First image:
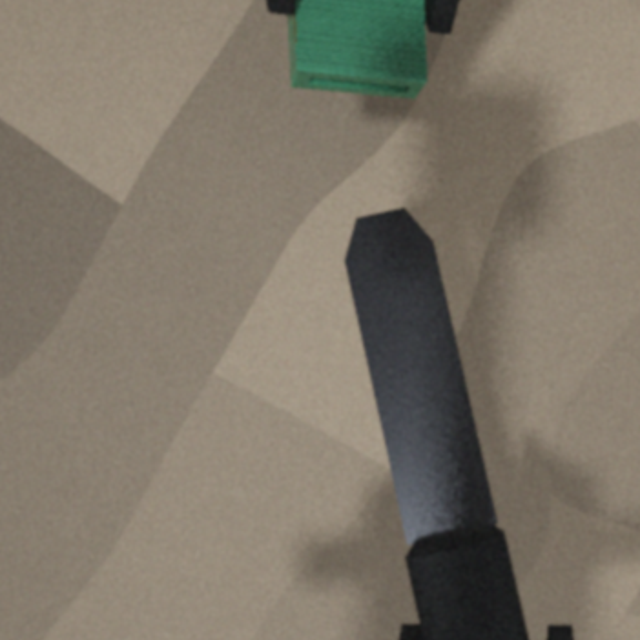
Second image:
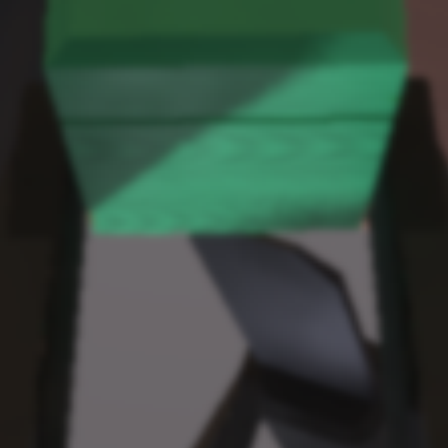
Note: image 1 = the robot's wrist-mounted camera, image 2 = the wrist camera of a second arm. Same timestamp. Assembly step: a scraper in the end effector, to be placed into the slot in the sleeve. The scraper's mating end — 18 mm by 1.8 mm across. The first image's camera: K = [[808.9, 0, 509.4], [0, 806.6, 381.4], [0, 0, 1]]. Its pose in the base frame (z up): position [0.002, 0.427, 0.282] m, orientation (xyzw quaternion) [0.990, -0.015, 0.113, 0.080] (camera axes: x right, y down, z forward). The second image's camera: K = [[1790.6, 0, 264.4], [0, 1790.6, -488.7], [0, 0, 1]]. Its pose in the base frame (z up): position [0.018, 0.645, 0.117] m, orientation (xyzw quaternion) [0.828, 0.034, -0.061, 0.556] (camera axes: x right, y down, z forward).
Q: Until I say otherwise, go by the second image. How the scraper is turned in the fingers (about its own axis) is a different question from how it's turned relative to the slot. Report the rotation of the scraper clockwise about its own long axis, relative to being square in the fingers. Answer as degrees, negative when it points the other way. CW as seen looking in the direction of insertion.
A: 0
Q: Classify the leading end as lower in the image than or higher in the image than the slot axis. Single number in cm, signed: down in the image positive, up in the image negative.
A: -0.04
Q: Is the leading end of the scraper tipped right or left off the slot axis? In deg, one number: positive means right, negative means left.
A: -9
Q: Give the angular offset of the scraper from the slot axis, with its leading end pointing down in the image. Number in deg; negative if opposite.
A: -5
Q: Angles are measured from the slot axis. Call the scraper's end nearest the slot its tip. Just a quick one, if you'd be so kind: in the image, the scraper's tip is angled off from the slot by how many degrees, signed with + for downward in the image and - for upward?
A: -5°
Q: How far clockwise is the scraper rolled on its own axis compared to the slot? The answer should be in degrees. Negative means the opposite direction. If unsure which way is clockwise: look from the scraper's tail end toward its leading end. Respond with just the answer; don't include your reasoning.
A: -20
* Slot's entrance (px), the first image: (359, 85)
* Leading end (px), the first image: (380, 212)
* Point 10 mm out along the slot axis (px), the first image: (362, 135)
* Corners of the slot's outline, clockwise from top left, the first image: (310, 77), (410, 86), (405, 93), (307, 84)
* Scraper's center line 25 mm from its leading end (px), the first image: (408, 334)
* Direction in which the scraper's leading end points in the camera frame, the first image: [-0.23, -0.97, 0.05]
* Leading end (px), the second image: (254, 233)
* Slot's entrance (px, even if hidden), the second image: (227, 182)
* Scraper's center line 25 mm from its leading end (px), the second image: (283, 296)
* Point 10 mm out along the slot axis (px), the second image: (227, 205)
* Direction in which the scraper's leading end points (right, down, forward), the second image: [-0.13, -0.61, -0.78]
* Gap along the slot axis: 2.52 cm
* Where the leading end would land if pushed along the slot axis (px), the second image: (257, 179)
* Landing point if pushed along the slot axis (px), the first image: (374, 87)
